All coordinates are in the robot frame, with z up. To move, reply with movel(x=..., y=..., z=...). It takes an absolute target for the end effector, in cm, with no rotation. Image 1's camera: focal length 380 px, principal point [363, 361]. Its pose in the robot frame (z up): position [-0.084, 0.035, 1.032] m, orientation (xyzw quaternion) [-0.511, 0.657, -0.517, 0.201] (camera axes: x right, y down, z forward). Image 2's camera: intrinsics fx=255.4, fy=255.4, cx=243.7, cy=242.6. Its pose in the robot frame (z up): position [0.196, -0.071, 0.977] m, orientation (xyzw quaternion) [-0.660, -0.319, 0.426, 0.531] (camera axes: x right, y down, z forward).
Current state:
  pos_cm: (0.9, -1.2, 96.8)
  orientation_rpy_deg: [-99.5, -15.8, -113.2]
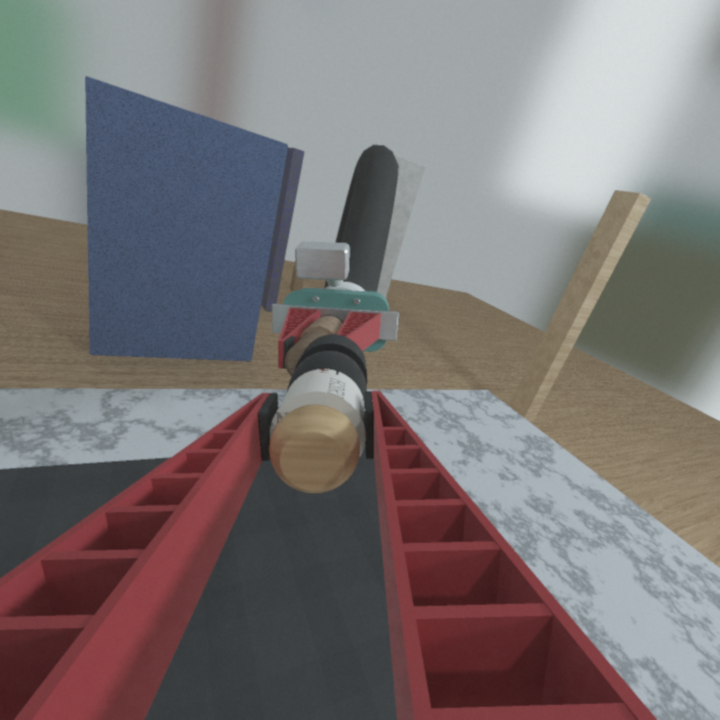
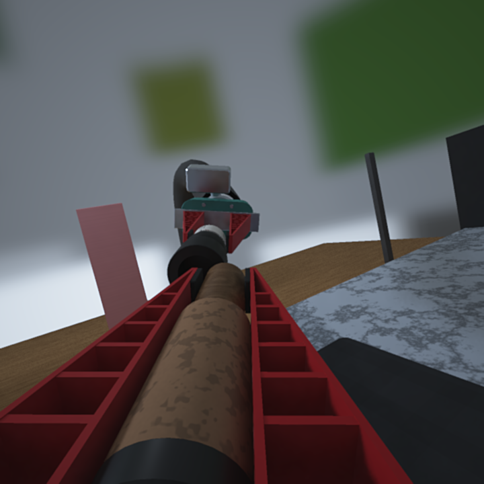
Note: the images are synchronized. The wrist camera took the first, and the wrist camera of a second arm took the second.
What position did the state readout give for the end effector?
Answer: (0.9, -1.2, 96.8)
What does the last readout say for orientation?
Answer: [-99.5, -15.8, -113.2]
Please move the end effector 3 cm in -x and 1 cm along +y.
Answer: movel(x=-2.1, y=-0.2, z=96.8)
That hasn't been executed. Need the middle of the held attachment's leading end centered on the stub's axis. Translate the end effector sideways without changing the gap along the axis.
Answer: movel(x=1.6, y=0.1, z=96.3)
